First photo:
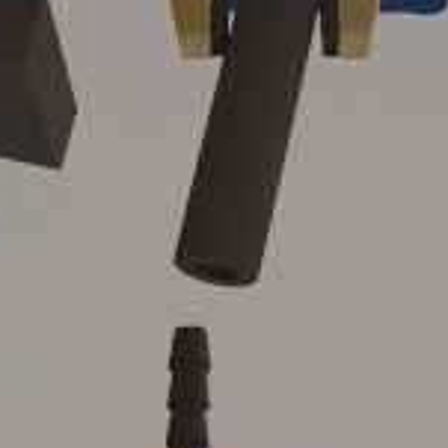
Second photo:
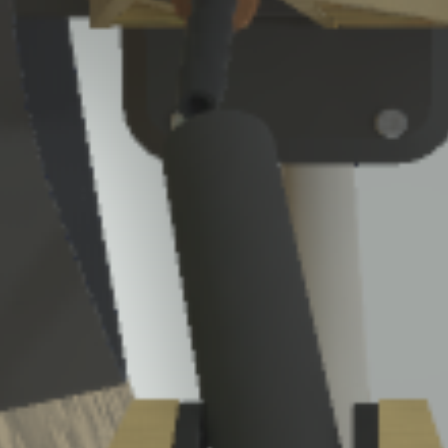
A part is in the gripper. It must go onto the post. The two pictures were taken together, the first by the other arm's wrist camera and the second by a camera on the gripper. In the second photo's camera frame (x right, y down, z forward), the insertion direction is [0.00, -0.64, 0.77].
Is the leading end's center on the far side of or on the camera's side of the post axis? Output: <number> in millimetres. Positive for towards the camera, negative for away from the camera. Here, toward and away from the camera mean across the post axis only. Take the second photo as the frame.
1.7
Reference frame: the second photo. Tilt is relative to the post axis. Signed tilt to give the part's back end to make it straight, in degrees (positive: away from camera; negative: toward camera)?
-7°
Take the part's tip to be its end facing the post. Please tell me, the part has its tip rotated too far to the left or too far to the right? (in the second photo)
Too far to the left.
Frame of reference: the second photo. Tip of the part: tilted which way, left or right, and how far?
13° to the left
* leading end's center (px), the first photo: (215, 271)
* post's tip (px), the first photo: (190, 332)
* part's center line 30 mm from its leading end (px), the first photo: (268, 47)
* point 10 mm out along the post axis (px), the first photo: (193, 254)
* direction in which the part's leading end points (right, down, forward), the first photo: [-0.20, 0.96, -0.22]
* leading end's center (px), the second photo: (217, 148)
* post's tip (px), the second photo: (197, 106)
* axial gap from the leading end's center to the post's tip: 8.5 mm
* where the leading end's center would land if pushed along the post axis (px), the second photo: (224, 94)
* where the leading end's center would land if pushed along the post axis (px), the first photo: (213, 337)
